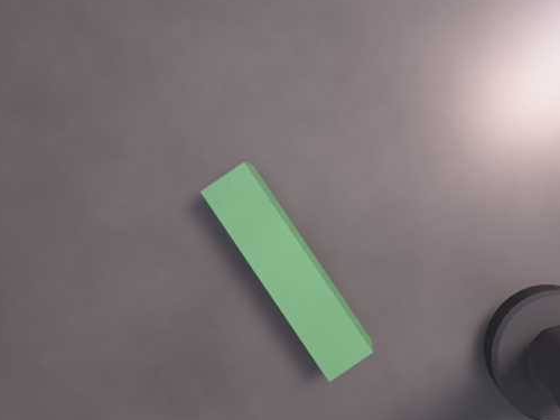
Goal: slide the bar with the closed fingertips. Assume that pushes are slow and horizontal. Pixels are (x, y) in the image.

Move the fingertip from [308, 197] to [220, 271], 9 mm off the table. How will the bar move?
It slides, and turns counterclockwise by about 45° (seen from above).
